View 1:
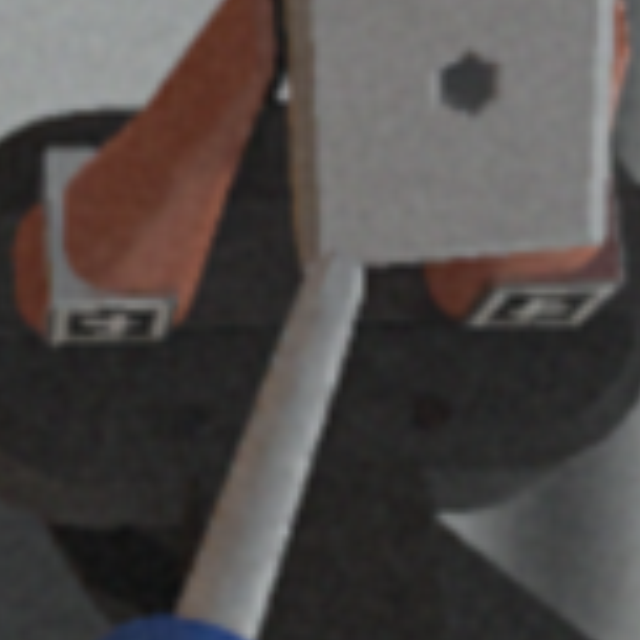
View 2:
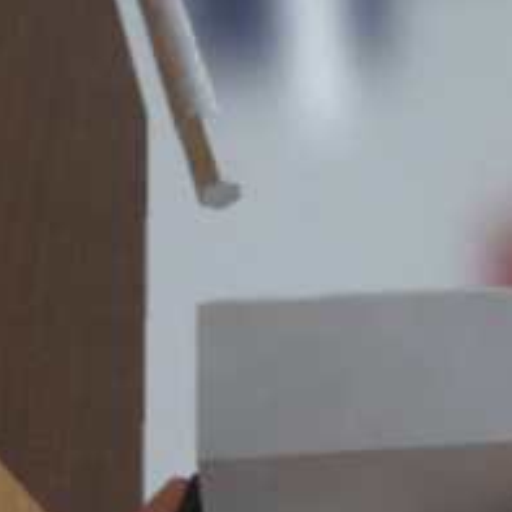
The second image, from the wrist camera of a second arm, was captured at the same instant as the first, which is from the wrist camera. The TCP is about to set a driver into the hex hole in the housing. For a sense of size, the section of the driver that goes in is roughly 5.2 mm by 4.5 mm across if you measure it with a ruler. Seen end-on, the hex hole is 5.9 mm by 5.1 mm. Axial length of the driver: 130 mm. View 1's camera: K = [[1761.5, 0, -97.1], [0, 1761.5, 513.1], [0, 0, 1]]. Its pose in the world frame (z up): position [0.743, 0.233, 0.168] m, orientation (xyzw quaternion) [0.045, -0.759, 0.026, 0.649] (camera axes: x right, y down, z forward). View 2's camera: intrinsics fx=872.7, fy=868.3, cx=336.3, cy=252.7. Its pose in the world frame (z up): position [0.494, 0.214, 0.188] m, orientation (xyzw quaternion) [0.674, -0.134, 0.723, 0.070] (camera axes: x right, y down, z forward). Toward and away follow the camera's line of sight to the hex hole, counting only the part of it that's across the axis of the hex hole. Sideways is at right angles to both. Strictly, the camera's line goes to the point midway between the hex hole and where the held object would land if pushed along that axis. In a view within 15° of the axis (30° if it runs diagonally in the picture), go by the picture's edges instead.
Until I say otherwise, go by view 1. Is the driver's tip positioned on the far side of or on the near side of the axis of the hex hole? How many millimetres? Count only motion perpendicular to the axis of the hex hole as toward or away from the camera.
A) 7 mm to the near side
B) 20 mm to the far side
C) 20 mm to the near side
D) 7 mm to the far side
D
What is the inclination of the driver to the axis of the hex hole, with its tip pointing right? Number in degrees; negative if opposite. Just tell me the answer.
12
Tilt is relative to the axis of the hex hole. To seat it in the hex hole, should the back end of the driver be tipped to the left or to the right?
right
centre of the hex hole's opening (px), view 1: [466, 85]
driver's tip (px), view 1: [337, 274]
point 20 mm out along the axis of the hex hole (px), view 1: [501, 152]
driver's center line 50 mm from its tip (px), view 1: [235, 567]
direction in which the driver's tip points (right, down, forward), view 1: [0.33, -0.50, 0.80]
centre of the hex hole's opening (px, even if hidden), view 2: [359, 382]
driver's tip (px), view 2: [221, 195]
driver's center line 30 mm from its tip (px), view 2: [165, 18]
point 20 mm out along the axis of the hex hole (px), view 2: [339, 234]
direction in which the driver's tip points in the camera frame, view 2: [0.31, 0.77, -0.57]
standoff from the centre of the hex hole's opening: 17 mm
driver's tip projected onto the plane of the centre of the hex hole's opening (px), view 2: [224, 329]
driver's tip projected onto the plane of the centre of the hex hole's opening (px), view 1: [323, 211]
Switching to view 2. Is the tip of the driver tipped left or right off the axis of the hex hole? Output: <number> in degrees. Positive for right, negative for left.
12
